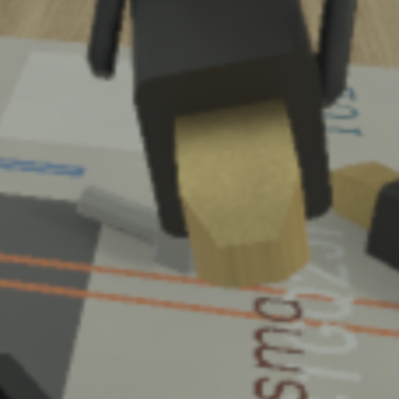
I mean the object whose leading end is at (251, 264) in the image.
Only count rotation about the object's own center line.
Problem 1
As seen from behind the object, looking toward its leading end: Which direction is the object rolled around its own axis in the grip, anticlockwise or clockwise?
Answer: Clockwise
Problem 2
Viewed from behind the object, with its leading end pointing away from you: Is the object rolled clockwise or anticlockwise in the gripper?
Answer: Clockwise
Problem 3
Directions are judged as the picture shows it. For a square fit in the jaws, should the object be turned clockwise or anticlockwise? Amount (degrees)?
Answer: Clockwise, 18 degrees
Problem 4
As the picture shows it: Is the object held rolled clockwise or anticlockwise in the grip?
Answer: Anticlockwise
